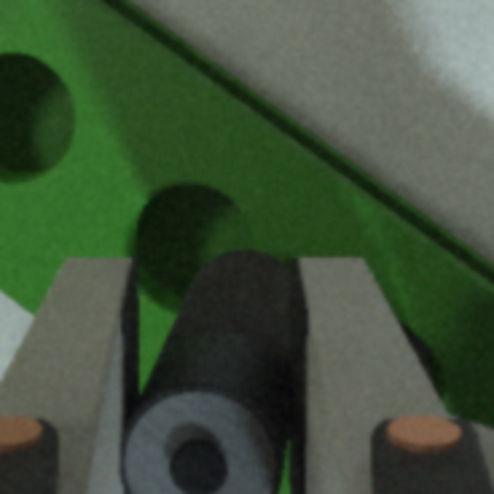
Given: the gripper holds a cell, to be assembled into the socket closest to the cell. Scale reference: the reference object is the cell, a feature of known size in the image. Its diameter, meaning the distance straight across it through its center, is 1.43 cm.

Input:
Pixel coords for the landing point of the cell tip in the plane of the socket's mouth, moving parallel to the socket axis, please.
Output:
[252, 291]
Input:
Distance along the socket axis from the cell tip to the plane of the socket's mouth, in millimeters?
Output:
Can't tell exactly from nearly end-on: about 1 to 19 mm. A side view would settle it.
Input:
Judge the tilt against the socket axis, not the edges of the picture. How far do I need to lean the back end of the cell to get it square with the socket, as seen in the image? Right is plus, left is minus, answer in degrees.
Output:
-1.5°
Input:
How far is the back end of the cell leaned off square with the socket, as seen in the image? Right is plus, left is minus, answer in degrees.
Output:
1.5°
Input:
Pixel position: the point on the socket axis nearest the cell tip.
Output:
[180, 261]
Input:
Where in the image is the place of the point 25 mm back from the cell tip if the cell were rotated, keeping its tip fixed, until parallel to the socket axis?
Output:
[220, 362]
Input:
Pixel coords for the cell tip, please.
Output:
[245, 305]
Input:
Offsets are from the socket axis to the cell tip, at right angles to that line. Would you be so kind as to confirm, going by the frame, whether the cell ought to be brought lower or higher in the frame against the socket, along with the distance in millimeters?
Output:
Higher, 5.3 mm
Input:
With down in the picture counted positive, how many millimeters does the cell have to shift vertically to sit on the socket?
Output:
-5.3 mm
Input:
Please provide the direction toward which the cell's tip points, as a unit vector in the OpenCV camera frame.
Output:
[0.10, -0.12, 0.99]
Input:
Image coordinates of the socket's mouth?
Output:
[189, 248]
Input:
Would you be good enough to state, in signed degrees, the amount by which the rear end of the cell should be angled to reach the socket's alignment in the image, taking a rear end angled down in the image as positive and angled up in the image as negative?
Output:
-2.3°
